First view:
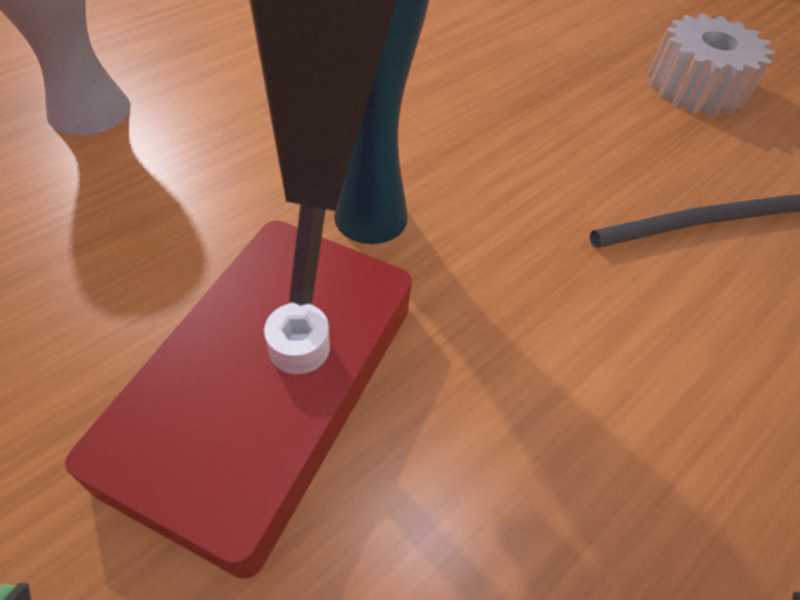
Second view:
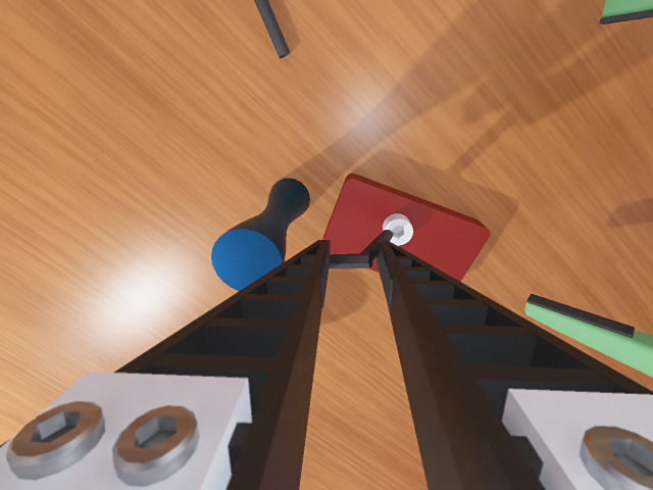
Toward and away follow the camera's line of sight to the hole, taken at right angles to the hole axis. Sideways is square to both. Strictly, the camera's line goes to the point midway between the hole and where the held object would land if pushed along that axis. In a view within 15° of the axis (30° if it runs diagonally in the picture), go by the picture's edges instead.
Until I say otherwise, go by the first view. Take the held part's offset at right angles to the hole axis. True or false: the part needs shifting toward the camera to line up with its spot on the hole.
True
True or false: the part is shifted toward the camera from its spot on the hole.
False
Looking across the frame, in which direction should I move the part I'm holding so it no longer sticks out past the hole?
To the left.
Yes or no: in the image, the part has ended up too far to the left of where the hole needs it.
No
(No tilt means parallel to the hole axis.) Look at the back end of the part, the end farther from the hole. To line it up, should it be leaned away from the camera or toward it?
Toward it
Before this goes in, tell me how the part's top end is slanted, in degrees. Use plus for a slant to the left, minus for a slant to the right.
-12°
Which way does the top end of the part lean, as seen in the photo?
Right
